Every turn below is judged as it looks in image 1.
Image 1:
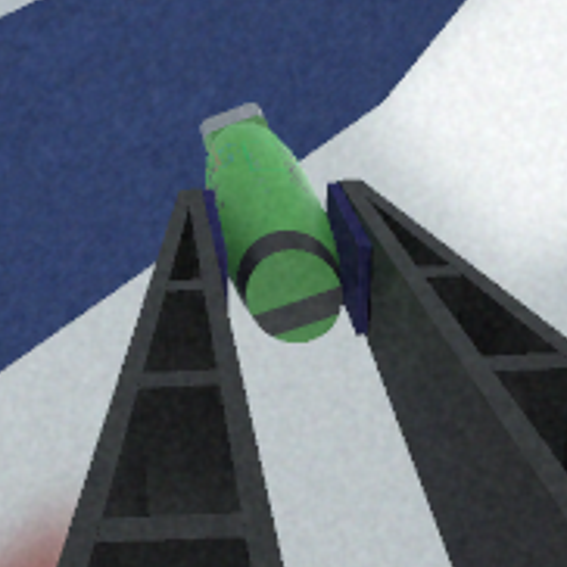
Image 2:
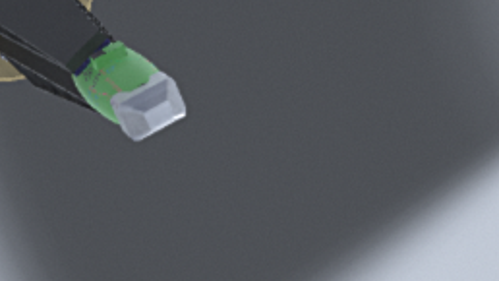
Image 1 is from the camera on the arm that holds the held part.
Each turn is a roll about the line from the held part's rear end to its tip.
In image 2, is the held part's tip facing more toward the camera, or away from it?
Toward

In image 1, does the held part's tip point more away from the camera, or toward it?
Away

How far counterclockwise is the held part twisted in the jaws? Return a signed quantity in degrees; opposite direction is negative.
18
